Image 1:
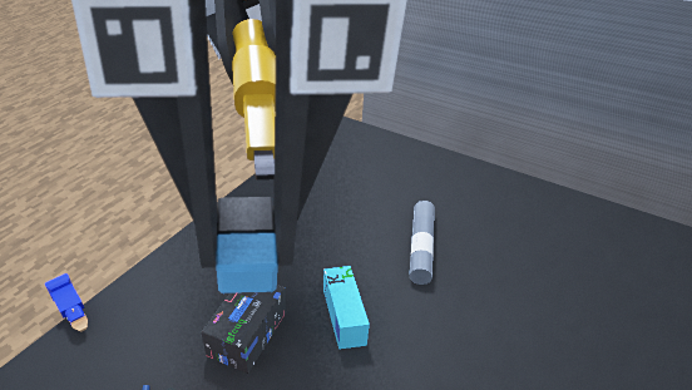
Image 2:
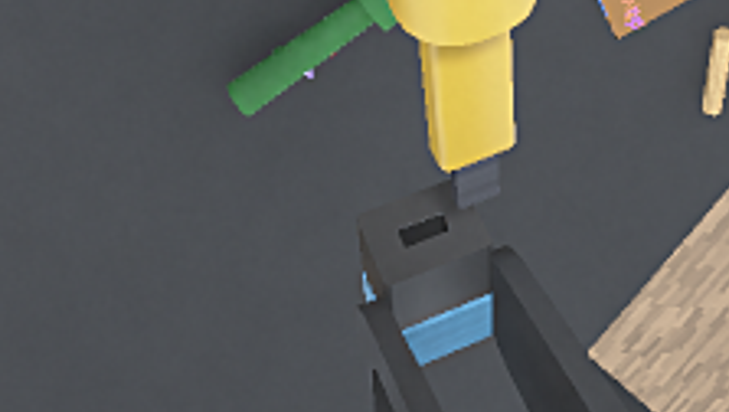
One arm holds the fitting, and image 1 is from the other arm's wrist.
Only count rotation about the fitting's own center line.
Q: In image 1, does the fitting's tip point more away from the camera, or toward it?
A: toward

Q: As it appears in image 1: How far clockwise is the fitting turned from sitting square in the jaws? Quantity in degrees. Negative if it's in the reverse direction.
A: +22
